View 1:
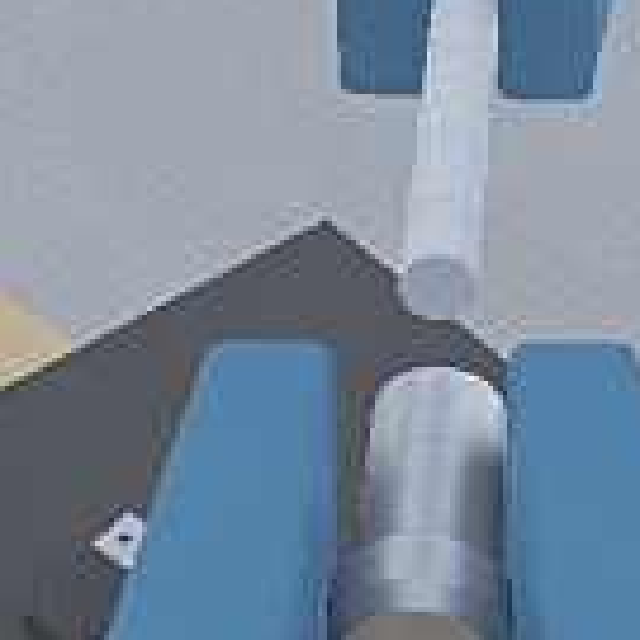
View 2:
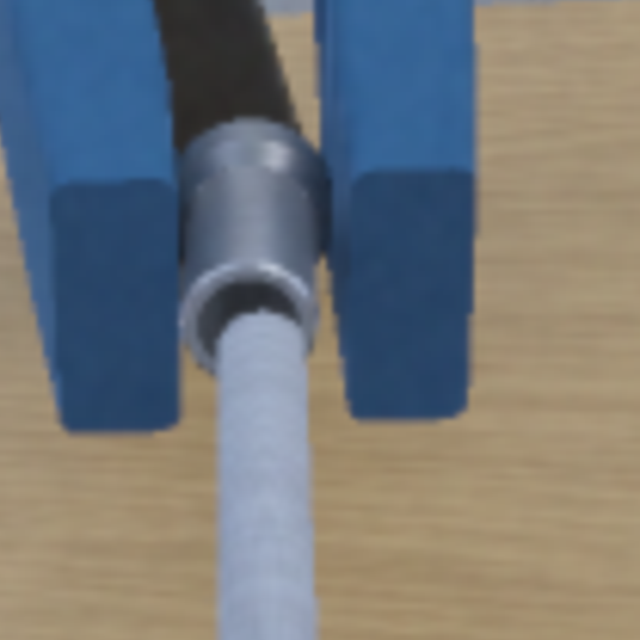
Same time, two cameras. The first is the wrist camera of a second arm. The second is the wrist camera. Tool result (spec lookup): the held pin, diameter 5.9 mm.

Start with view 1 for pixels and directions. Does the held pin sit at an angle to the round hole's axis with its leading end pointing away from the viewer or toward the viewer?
Toward
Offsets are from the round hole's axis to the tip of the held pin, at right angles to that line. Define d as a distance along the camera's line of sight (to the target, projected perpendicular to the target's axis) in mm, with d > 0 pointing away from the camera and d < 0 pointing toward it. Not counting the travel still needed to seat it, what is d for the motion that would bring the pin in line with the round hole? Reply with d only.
3.3
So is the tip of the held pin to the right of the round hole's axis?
No
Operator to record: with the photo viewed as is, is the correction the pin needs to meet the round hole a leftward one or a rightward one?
Rightward
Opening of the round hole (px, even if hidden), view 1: (440, 414)
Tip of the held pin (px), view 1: (437, 287)
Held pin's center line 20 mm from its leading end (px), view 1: (450, 154)
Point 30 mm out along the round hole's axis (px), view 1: (465, 168)
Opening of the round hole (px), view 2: (249, 326)
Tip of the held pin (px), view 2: (261, 348)
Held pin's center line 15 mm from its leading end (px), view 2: (264, 476)
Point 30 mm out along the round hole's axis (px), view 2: (245, 537)
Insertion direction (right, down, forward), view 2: [-0.01, -0.40, 0.92]
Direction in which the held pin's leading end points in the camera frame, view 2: [-0.02, -0.50, 0.87]
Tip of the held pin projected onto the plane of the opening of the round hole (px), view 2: (262, 282)
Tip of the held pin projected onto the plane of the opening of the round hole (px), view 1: (427, 378)
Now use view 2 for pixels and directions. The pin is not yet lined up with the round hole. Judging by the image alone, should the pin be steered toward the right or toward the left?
Toward the left
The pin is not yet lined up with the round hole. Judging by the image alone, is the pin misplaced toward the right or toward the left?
Toward the right
